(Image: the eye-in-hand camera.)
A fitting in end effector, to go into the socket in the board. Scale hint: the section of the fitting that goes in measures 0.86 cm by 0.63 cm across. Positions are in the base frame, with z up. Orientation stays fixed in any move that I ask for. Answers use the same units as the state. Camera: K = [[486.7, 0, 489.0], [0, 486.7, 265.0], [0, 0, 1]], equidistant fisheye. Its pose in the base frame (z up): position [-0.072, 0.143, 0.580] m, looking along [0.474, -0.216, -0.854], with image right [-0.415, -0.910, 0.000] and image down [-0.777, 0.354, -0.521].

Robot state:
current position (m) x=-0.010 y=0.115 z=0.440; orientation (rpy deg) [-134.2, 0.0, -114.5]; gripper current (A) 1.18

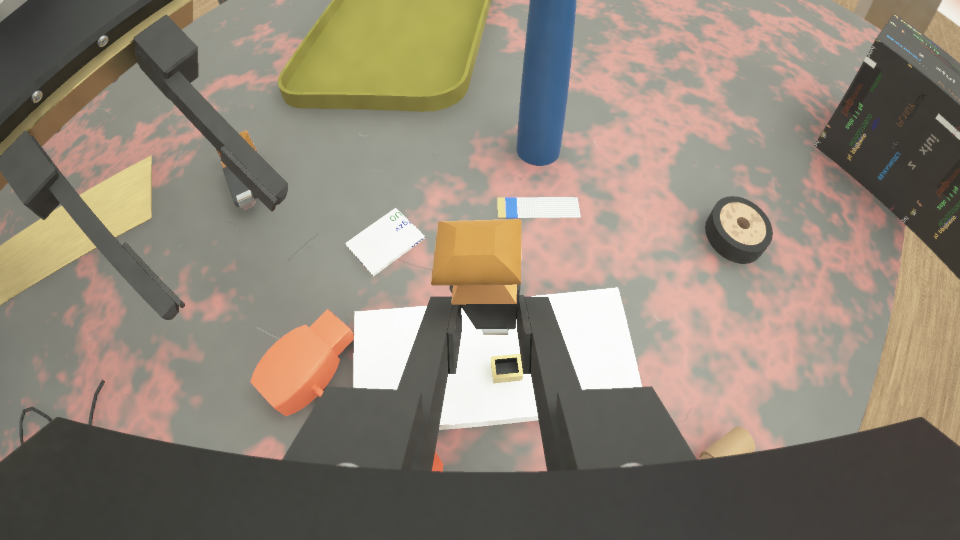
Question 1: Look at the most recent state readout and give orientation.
[-134.2, 0.0, -114.5]
